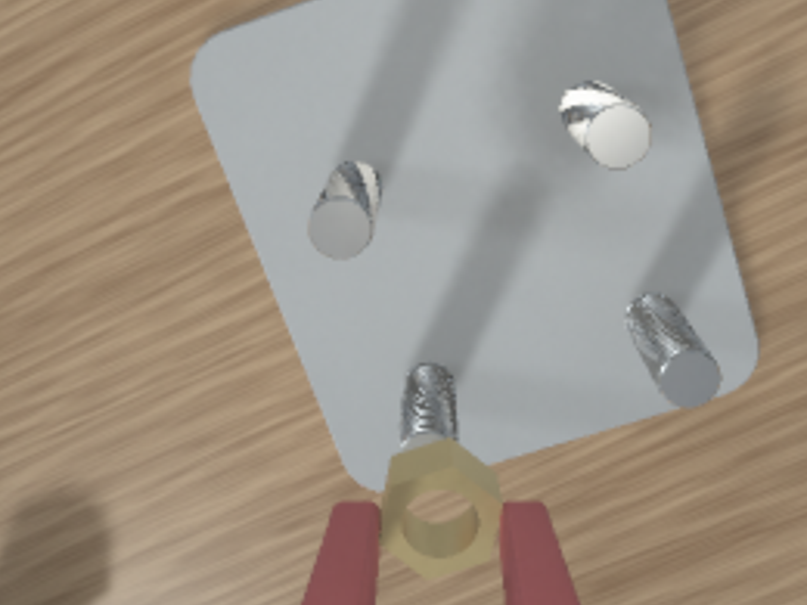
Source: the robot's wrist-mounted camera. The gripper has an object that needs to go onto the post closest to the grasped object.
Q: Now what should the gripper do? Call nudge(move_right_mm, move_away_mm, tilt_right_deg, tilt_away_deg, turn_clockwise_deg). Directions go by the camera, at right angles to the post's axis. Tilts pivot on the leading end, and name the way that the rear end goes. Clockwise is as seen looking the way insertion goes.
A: nudge(-1.5, -0.5, -2, 0, 0)
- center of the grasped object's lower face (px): (438, 491)
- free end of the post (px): (428, 459)
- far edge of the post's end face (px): (428, 486)
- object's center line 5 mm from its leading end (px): (439, 510)
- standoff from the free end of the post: 8 mm
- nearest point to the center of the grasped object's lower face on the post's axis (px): (427, 487)
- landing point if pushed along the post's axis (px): (437, 462)
